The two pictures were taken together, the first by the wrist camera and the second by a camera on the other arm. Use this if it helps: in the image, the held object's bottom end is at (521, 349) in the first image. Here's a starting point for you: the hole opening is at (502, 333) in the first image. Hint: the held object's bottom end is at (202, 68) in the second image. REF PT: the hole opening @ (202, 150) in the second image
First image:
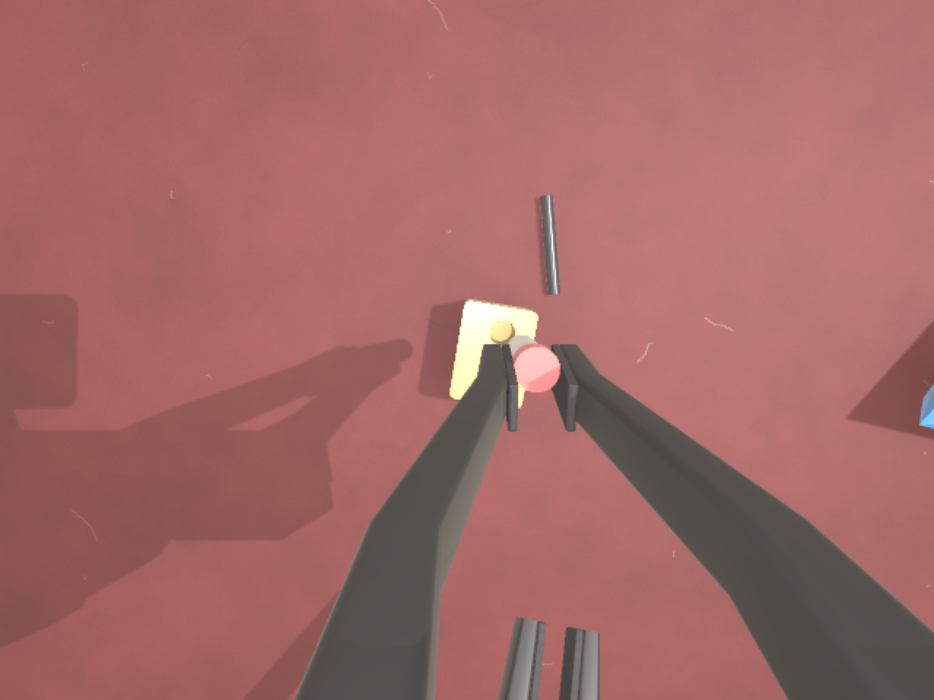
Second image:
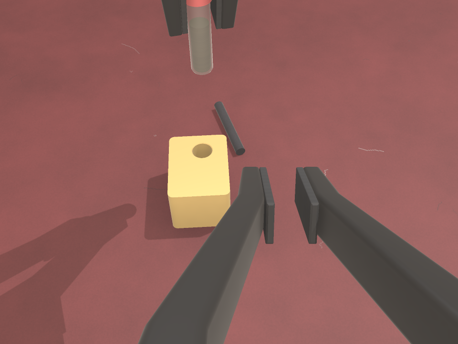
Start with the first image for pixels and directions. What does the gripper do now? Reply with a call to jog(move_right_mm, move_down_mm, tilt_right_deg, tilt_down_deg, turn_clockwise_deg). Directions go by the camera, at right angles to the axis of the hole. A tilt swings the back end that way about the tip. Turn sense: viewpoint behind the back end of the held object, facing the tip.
jog(-3.0, -0.2, 0, 0, 0)
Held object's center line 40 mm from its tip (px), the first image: (536, 368)
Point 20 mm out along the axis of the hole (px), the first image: (505, 338)
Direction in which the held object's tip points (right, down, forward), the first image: [0.00, -0.12, 0.99]
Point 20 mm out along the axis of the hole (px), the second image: (199, 121)
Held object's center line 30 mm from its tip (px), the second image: (198, 7)
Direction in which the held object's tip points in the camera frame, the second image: [0.02, 0.65, 0.76]
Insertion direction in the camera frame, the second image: [0.02, 0.65, 0.76]
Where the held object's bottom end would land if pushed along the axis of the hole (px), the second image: (207, 149)
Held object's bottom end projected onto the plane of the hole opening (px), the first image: (510, 333)
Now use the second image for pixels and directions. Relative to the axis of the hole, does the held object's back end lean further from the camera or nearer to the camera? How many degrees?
Nearer, 0.1 degrees
